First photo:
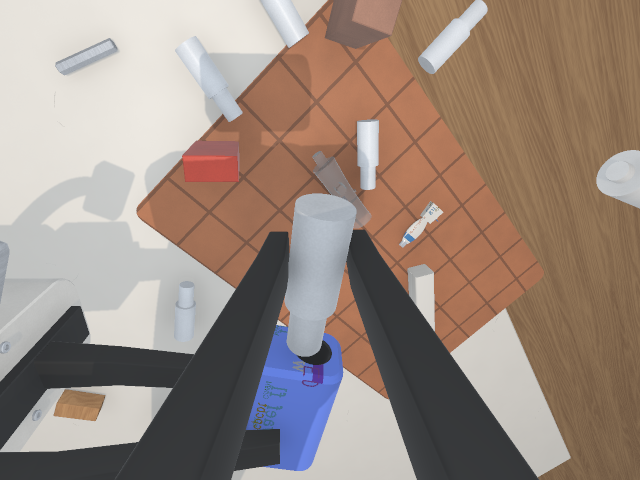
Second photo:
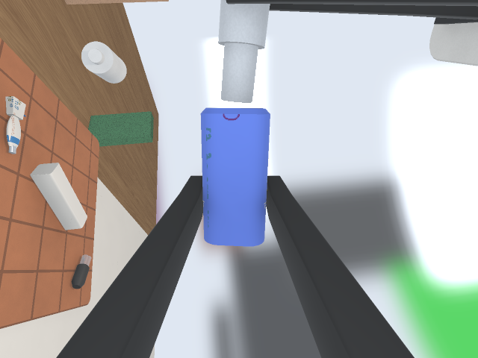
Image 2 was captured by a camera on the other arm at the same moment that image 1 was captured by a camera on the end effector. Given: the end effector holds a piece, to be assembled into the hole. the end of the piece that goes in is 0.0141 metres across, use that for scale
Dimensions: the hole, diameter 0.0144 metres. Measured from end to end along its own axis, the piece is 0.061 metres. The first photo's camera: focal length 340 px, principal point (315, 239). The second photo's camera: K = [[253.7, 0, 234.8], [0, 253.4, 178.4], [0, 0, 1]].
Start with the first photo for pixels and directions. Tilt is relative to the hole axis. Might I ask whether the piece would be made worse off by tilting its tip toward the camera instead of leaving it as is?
No

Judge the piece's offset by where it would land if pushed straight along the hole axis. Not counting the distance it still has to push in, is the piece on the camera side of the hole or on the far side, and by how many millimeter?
On the camera side, 1.1 mm.

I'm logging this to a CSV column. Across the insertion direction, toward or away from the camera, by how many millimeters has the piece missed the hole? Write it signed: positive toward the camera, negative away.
1.1

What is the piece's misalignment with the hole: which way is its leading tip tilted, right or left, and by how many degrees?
Right, 3.8 degrees

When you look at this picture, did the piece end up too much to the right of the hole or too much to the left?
left

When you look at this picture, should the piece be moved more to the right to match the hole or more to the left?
right

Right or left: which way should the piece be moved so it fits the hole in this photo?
right
